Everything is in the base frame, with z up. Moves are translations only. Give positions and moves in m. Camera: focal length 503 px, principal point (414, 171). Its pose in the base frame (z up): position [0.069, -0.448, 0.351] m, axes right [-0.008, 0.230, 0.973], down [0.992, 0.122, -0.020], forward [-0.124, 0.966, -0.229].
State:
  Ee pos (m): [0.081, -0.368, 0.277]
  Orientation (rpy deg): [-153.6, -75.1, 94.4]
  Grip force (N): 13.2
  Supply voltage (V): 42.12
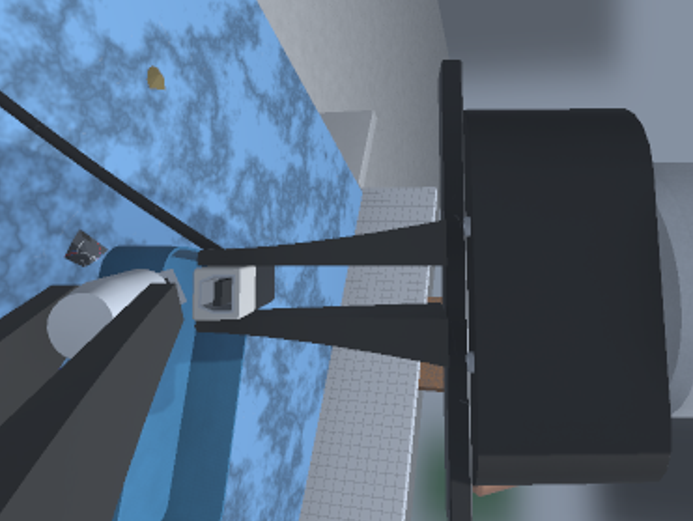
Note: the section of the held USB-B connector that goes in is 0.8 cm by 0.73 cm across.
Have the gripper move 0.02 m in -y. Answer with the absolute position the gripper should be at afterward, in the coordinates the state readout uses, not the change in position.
[0.081, -0.388, 0.277]
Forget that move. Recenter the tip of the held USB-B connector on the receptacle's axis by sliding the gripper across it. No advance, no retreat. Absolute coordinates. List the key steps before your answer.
Now at [0.081, -0.368, 0.277]
Move by [0.003, 0.001, 0.004]
x: 0.081 + 0.003 = 0.084
y: -0.368 + 0.001 = -0.367
z: 0.277 + 0.004 = 0.281
Final answer: [0.084, -0.367, 0.281]
